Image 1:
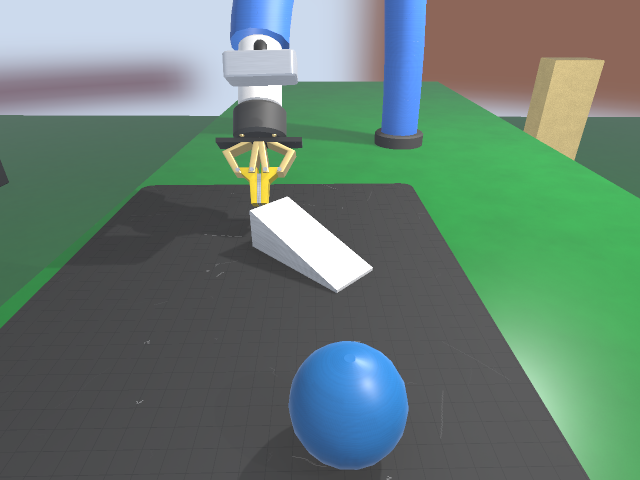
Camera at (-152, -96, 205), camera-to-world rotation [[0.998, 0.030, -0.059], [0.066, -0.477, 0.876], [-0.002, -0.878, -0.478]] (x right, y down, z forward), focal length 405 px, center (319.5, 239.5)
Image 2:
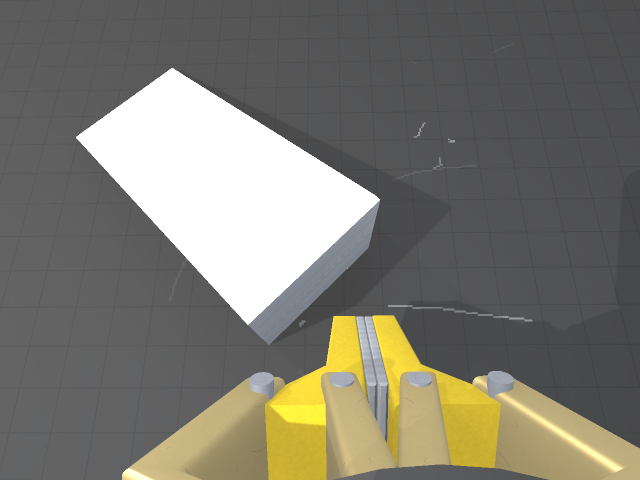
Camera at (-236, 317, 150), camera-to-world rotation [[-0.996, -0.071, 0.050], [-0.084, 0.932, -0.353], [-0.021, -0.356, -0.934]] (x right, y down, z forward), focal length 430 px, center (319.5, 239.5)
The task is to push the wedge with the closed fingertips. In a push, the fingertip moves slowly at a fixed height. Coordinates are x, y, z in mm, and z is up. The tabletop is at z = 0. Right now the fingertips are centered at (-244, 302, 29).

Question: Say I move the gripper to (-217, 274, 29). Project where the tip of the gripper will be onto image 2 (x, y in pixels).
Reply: (279, 243)

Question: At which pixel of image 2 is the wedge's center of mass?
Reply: (236, 203)

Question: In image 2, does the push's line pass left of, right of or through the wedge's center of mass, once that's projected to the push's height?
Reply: Through it

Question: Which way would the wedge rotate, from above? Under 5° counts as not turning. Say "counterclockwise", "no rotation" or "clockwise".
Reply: no rotation

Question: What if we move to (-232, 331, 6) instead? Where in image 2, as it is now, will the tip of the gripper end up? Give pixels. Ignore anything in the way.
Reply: (314, 450)

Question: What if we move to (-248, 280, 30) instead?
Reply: (381, 271)

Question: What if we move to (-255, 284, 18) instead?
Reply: (398, 295)

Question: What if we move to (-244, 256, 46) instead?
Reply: (376, 168)
